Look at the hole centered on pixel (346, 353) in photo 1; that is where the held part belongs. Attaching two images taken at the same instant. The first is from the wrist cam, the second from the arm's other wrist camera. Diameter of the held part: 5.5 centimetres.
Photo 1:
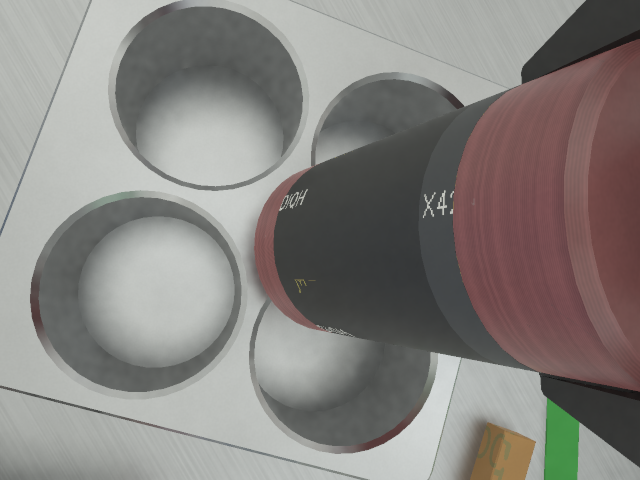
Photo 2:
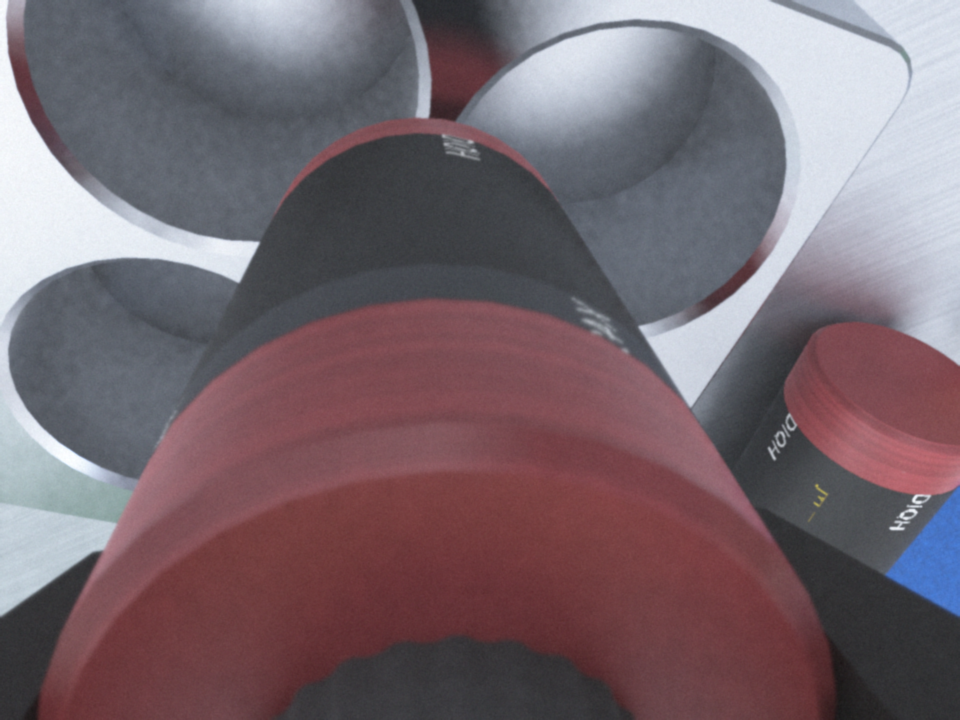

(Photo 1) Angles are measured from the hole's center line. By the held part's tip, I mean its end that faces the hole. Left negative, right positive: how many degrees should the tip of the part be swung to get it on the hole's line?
16°
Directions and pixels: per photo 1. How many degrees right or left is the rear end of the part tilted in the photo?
16° right.
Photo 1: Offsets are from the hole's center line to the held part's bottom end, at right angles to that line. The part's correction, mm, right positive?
8.7 mm
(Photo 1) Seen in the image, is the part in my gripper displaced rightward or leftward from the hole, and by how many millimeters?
Leftward, 8.7 mm
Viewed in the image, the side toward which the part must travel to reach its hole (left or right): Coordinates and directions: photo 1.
Right
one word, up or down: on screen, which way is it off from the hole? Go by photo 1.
up
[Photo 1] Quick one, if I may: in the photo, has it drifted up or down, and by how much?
Up, 36.4 mm
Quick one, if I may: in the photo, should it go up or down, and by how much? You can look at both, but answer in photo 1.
Down, 36.4 mm
